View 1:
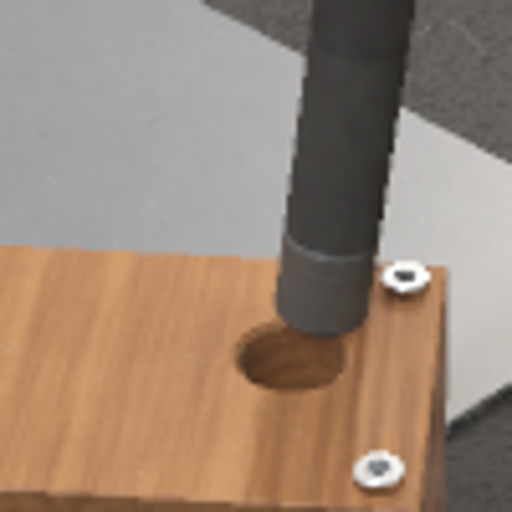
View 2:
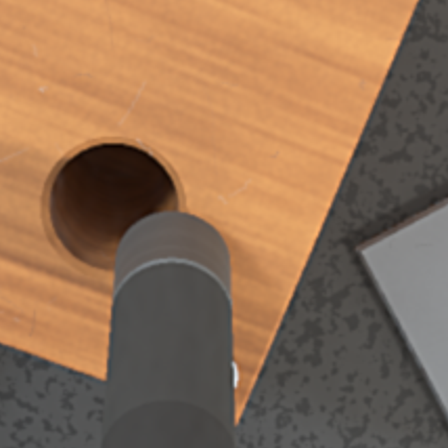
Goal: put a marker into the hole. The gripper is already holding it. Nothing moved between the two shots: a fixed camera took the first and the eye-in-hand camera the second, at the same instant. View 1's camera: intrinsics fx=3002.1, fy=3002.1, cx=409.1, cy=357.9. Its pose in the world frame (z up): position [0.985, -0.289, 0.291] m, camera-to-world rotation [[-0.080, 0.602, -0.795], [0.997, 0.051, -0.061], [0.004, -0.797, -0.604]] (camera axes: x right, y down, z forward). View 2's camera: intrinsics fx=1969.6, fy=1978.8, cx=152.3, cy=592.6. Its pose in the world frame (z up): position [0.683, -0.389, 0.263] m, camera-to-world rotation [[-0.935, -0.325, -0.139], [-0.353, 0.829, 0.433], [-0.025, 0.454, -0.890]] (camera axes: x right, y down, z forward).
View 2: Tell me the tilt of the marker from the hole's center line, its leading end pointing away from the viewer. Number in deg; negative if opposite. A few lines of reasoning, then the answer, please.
If it were straight, the marker would be seen about 18° from end-on
It's seen about 25° from end-on
Its rear end leans 25 - 18 = 7° away from the viewer, so its leading end points toward the viewer
=> -7
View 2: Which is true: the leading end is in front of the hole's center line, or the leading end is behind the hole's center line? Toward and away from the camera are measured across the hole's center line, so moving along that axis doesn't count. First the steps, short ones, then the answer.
View 2: leading end at (172, 261), hole at (113, 209)
View 1: leading end at (320, 314), hole at (292, 354)
Let g be the gap along the axis, d the offset away from view 2's camera, and s the offset to the right in view 2
s ≈ 7.1 mm
In view 2 it looks 4.5 mm out along the axis: 0.28 g + 0.96 d - 0.05 s = 4.5
In view 1 it looks 5.3 mm out along the axis: 0.8 g + 0.08 d + 0.6 s = 5.3
Solving: g = 0.8 mm, d = 4.8 mm
=> behind
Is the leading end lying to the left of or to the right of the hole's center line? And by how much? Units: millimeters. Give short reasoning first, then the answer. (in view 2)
Leading end at (172, 261), hole at (113, 209)
Gap along the axis ≈ 0.9 mm
Pushed straight in, it lands at (173, 259)
Its miss has a component of 64.0 px to the right
Scale that way ≈ 9.06 px/mm
Offset = 64.0 / 9.06 = 7.1 mm
=> right, 7.1 mm
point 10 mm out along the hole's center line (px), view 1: (291, 293)
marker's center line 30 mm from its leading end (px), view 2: (169, 394)
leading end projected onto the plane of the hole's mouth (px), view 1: (320, 319)
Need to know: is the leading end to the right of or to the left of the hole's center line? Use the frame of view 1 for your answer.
right
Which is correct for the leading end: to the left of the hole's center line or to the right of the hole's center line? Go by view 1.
right
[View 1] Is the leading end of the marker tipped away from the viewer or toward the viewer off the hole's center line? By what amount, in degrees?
toward, 2°
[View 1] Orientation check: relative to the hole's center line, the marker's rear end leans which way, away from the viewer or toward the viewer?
away
